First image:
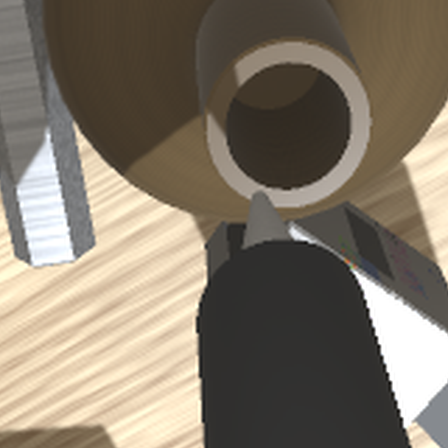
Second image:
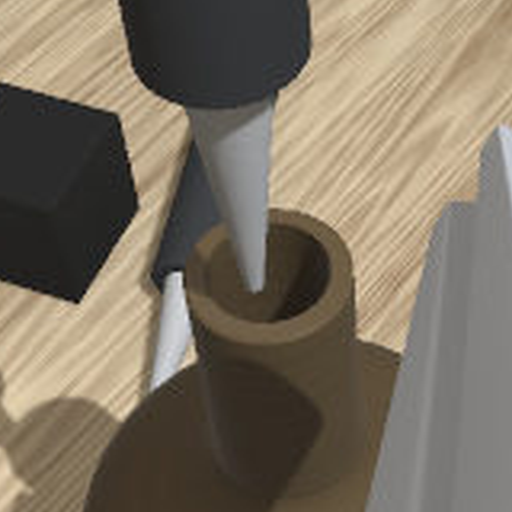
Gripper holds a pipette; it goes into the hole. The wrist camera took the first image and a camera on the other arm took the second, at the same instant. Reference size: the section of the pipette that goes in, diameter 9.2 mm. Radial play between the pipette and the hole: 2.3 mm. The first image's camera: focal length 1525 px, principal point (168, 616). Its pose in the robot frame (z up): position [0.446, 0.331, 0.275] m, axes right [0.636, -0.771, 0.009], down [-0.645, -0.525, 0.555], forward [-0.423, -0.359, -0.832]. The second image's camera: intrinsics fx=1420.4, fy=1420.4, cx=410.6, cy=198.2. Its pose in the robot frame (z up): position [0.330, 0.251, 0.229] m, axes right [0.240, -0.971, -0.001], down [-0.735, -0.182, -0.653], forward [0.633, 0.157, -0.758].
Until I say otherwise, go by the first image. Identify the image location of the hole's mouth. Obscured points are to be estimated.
(288, 127)
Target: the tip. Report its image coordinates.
(259, 199)
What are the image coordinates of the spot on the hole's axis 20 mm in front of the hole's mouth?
(303, 186)
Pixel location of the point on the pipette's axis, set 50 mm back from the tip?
(296, 402)
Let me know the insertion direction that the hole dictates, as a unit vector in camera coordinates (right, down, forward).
[-0.01, -0.56, 0.83]
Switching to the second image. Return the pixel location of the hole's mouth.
(268, 271)
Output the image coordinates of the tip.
(254, 284)
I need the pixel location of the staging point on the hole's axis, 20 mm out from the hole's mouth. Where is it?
(252, 146)
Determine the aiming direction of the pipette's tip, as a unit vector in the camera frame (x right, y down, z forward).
[0.00, 0.65, 0.76]
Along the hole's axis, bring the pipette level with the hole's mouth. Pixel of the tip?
(259, 321)
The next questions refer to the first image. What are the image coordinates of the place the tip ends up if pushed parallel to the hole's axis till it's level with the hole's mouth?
(256, 180)
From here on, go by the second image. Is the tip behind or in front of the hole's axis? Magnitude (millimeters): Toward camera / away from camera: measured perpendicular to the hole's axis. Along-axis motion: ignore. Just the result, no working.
In front, 6.5 mm
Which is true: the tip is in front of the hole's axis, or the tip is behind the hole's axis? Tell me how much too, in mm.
In front, 6.5 mm
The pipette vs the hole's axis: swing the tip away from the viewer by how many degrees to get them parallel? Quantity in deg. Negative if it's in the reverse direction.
0
